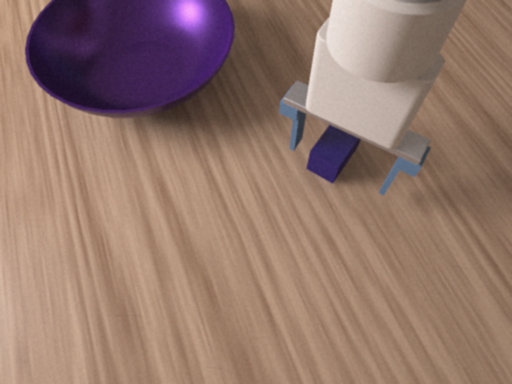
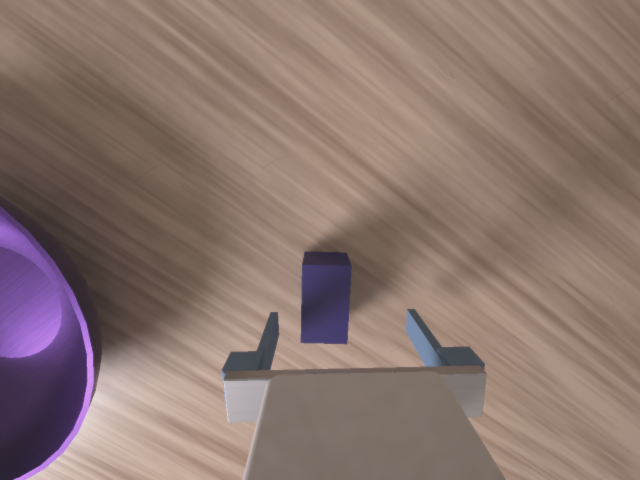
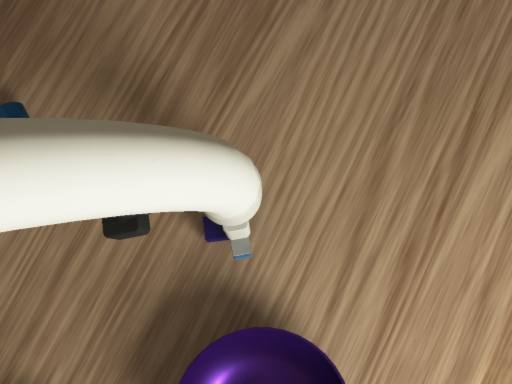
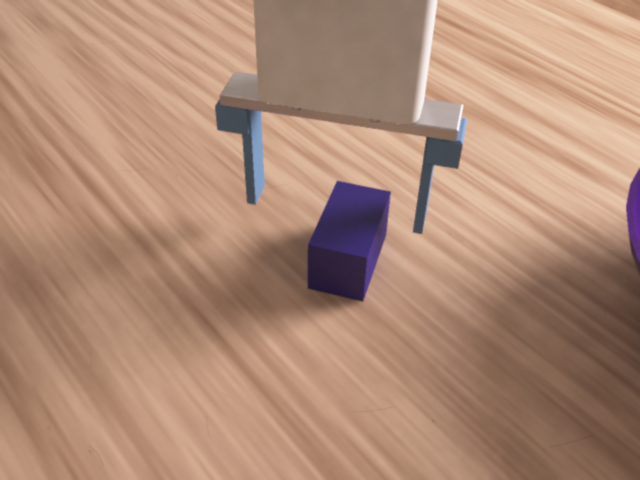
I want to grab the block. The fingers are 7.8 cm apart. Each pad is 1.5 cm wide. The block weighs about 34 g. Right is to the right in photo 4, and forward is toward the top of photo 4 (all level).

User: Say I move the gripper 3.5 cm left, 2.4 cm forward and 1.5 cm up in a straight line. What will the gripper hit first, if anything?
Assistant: The block
